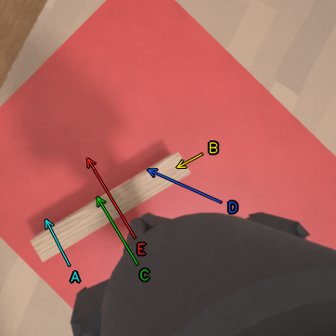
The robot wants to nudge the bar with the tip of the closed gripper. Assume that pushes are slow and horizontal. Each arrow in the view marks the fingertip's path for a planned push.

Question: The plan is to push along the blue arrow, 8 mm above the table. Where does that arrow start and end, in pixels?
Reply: From (220, 202) to (148, 170)

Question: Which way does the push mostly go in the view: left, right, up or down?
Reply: left

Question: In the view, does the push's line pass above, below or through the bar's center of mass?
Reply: Above it

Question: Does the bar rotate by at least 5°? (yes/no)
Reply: yes
